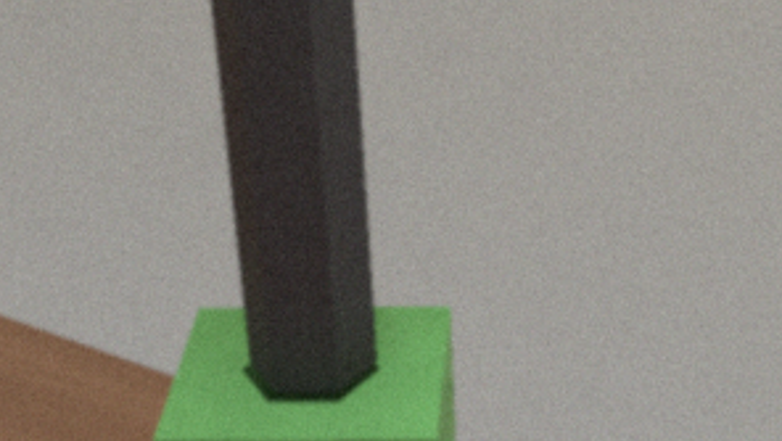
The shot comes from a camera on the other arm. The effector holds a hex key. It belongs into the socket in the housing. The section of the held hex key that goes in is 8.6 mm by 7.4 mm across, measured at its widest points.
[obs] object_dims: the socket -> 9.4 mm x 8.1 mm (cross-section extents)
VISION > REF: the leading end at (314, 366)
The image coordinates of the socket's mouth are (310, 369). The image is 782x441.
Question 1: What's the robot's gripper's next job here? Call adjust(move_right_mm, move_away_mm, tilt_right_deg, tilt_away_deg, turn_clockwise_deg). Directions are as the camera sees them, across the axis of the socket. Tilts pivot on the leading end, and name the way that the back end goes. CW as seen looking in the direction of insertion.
adjust(-0.2, 0.0, 0, 0, 0)
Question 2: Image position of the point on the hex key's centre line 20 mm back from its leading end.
(290, 92)
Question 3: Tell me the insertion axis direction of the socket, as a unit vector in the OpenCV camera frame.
[-0.01, 0.86, 0.51]
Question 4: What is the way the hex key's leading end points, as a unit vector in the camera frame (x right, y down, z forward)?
[-0.01, 0.86, 0.51]
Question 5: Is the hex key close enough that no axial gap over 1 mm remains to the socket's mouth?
Yes
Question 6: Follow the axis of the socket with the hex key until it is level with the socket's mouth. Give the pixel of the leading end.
(314, 369)
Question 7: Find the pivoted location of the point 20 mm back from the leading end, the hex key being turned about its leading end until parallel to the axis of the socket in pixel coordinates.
(290, 91)
